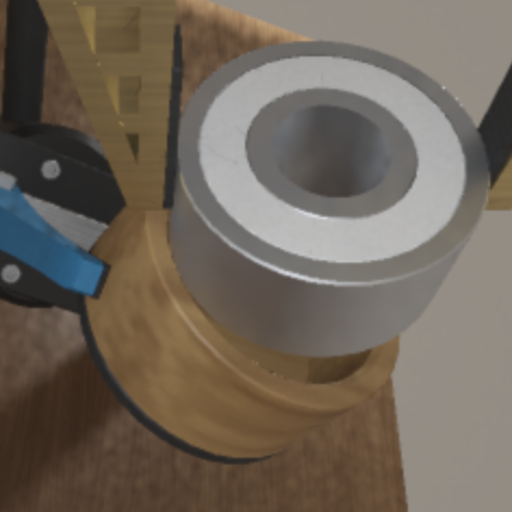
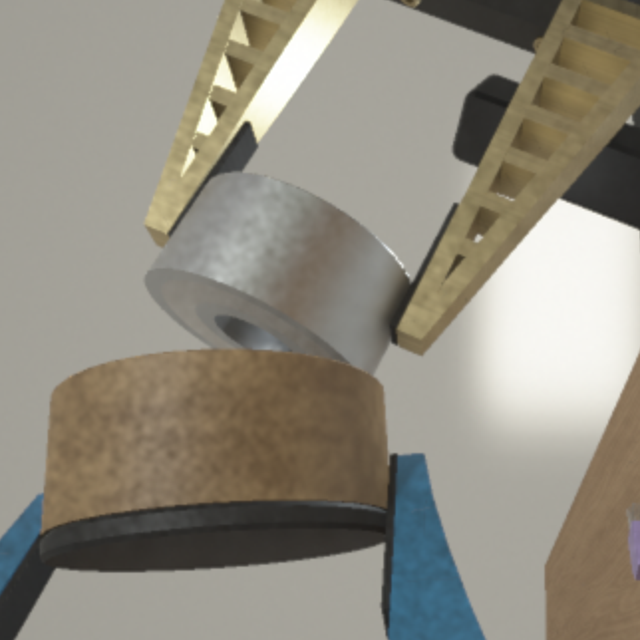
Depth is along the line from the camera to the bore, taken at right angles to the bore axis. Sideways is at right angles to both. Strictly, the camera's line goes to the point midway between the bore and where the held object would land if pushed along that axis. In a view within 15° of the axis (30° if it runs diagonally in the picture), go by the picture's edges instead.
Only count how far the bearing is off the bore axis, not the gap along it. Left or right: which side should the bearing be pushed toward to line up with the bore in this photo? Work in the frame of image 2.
left

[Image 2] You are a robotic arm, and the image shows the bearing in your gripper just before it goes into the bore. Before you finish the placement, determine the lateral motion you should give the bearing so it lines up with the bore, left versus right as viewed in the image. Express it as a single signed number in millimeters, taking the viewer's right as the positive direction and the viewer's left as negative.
-5 mm

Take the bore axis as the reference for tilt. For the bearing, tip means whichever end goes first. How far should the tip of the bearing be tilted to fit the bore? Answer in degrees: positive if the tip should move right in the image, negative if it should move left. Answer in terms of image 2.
+29°

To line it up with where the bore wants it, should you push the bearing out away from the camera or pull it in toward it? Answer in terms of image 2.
Pull in
